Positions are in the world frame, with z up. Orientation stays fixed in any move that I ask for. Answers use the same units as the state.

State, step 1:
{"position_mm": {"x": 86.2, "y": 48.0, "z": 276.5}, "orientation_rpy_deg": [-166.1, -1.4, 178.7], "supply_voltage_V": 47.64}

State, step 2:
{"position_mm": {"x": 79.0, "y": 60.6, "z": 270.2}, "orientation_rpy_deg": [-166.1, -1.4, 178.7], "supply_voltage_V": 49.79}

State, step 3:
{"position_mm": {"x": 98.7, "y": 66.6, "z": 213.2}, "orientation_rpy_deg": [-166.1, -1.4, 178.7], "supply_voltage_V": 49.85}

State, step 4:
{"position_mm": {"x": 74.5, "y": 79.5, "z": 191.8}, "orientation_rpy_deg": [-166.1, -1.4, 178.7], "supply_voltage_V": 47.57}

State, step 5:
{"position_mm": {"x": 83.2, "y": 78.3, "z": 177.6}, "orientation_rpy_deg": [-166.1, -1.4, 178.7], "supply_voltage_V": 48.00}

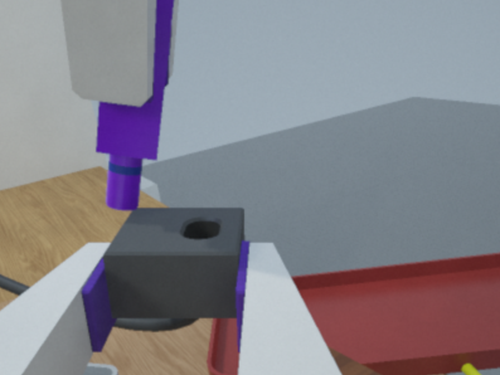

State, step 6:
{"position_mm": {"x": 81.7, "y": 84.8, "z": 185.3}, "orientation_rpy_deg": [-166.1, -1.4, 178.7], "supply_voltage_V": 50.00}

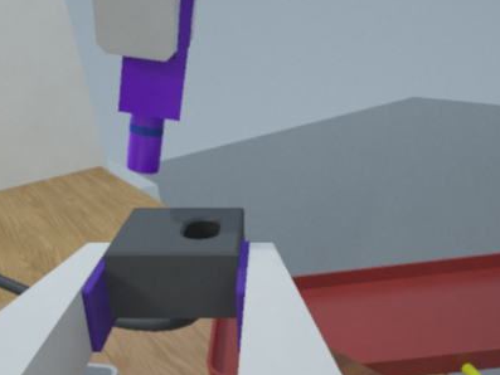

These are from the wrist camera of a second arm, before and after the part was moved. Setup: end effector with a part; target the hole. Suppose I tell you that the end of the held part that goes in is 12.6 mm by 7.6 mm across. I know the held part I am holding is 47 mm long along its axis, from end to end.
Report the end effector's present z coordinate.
185.3
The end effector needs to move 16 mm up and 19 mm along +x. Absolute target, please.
{"x": 100.7, "y": 84.8, "z": 201.3}
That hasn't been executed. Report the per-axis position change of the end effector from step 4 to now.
{"x": 7.2, "y": 5.3, "z": -6.5}
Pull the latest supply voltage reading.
50.00 V
